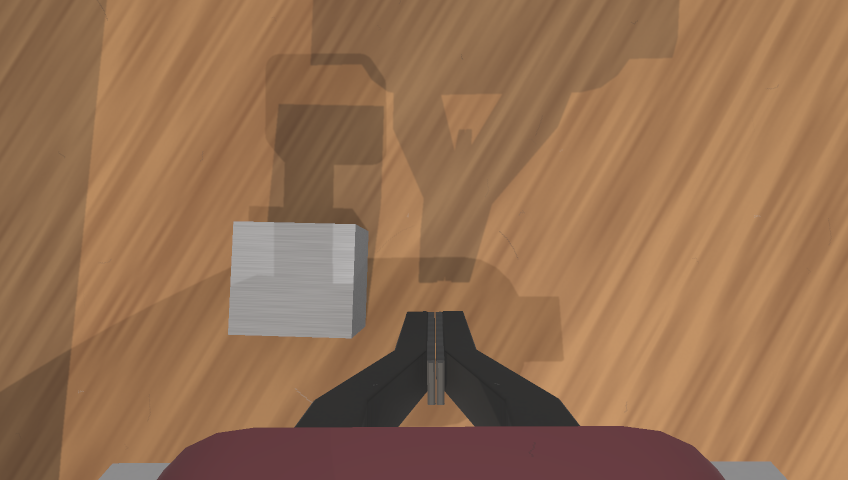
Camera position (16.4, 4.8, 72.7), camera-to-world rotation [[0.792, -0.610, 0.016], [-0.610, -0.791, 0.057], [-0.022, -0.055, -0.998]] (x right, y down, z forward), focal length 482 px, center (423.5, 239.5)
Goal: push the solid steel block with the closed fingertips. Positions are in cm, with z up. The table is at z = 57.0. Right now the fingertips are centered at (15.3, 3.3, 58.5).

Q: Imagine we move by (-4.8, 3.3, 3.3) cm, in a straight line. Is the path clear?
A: No
